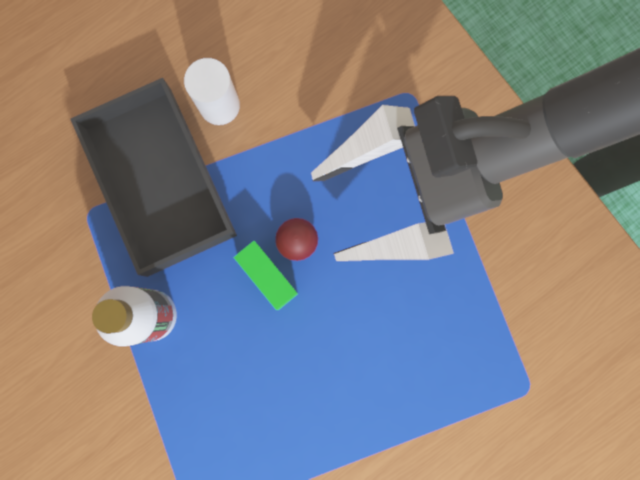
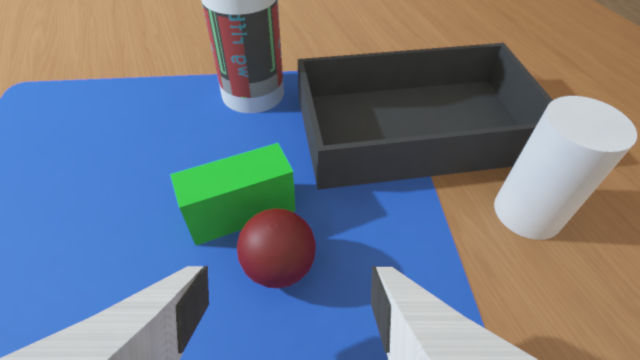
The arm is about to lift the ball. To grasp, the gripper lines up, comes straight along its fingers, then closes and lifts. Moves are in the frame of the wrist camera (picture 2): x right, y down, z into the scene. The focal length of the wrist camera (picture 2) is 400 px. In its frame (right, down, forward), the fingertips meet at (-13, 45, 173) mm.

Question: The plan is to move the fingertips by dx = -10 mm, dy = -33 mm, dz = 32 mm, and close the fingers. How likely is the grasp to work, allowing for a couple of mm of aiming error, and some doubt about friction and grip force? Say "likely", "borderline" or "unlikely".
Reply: unlikely
